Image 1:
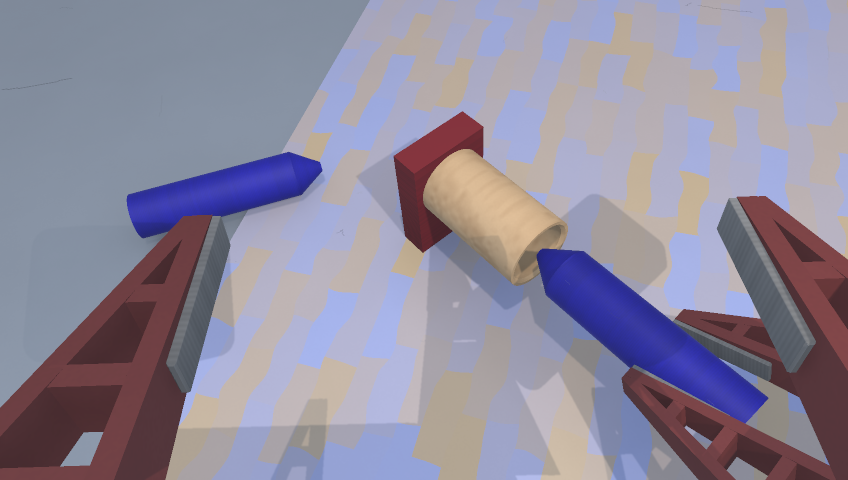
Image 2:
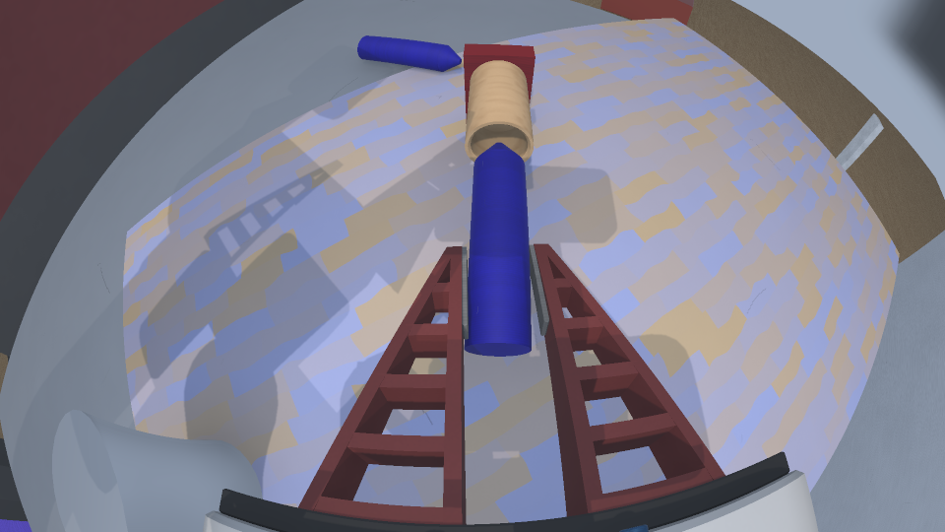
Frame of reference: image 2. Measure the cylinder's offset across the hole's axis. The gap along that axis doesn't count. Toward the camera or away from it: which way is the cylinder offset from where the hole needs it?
Toward
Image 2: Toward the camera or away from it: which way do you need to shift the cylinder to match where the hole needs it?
Away
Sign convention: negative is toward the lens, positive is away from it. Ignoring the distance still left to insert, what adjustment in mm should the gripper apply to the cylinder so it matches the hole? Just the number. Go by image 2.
1
